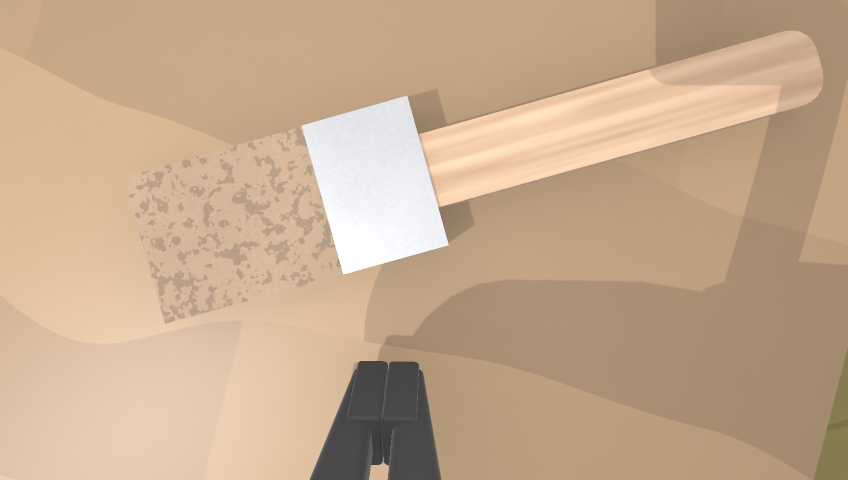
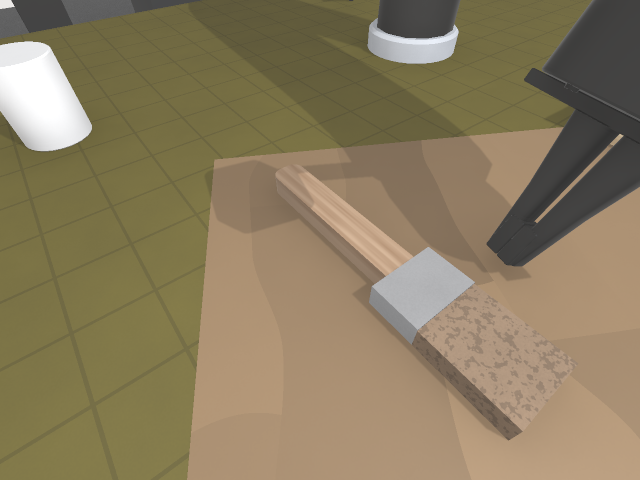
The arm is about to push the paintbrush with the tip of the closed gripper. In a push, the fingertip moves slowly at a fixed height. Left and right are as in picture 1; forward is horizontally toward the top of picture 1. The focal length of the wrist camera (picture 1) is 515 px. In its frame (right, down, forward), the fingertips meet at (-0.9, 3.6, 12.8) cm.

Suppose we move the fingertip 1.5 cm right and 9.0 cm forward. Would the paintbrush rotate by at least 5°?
Yes.
